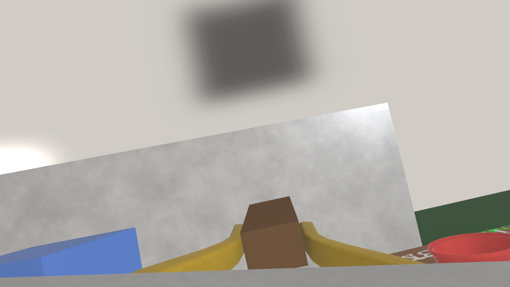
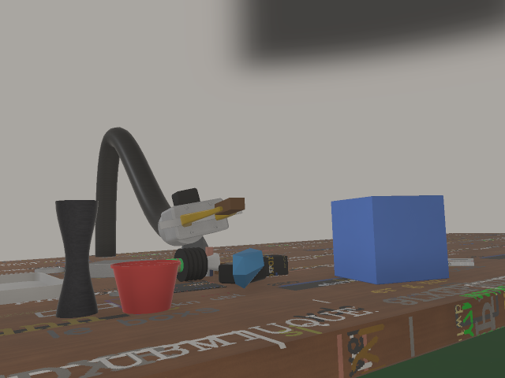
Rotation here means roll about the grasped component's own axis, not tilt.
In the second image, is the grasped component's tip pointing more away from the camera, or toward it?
Toward
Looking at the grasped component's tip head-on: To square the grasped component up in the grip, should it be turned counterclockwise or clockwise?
Counterclockwise
